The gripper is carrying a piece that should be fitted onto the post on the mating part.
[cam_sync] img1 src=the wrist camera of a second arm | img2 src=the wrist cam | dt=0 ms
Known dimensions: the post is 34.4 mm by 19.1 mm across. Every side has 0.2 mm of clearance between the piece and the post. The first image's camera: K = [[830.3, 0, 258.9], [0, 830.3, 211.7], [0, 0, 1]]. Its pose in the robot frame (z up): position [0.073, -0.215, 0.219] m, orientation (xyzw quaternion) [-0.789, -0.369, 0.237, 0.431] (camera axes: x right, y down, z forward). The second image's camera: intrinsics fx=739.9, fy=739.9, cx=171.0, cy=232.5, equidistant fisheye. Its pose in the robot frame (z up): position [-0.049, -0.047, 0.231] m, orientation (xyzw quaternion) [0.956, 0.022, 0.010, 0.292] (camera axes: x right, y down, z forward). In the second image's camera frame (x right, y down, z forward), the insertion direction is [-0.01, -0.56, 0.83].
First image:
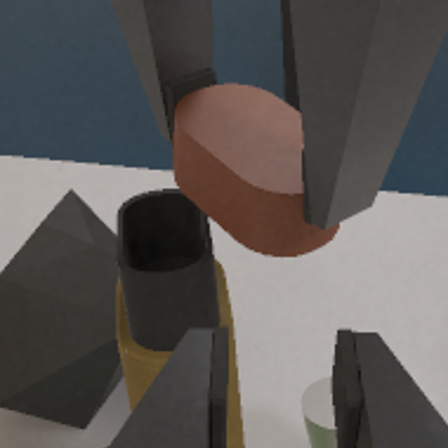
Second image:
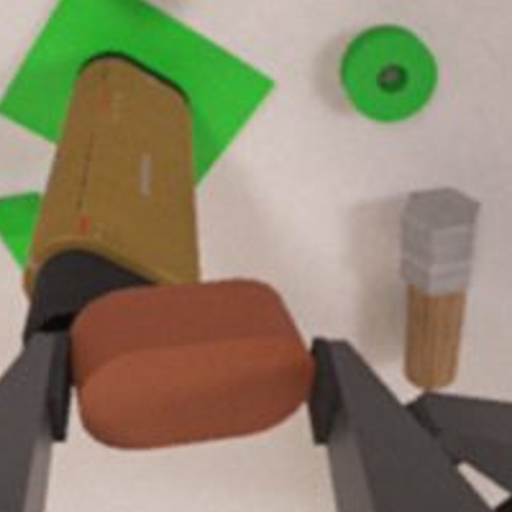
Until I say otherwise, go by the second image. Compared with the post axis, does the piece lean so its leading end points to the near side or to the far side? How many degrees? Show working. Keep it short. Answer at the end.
Leading end at (180, 334)
10 mm back along its center line: (192, 375)
If it were straight, that would be at (181, 376)
The difference has a component of 0.6 px to the near side
At about 4.4 px/mm, that's 0.6 / 4.4 = 0.1 mm
Its back end leans asin(0.1 / 10) = 1° that way, so its leading end points to the far side
=> Far side, 1°
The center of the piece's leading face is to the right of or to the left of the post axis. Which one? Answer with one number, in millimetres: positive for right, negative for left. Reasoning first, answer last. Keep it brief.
Leading end at (180, 334), post at (107, 361)
Gap along the axis ≈ 7.5 mm
Pushed straight on, it lands at (179, 306)
Its miss has a component of 69.6 px right
Scale that way ≈ 5.42 px/mm
Offset = 69.6 / 5.42 = 12.8 mm
=> 12.8
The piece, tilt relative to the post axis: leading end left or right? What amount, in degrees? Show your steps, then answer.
Leading end at (180, 334)
10 mm back along its center line: (192, 375)
If it were straight, that would be at (181, 376)
The difference has a component of 11.9 px right
At about 6.22 px/mm, that's 11.9 / 6.22 = 1.9 mm
Its back end leans asin(1.9 / 10) = 11° that way, so its leading end points left
=> Left, 11°
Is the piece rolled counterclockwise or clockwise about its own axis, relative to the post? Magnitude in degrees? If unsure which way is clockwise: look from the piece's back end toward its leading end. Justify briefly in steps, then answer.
Across its leading end, its midline runs from (69, 346) to (285, 322)
Matched to the post, that would run from (82, 299) to (264, 364)
So it's rolled about 31° counterclockwise
=> Counterclockwise, 31°
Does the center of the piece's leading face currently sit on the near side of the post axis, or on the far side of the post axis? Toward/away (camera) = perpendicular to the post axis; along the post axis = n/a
Near side
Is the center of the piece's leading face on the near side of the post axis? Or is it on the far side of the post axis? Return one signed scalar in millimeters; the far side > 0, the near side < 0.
-14.3
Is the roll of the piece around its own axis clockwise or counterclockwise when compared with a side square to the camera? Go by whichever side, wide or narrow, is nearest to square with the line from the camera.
Clockwise
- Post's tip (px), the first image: (163, 229)
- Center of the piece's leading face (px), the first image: (254, 197)
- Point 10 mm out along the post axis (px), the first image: (157, 187)
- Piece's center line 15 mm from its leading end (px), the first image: (260, 134)
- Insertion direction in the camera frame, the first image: [0.06, 0.85, 0.52]
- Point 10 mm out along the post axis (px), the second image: (104, 399)
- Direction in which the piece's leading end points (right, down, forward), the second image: [-0.20, -0.54, 0.82]
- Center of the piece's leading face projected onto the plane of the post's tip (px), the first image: (256, 229)
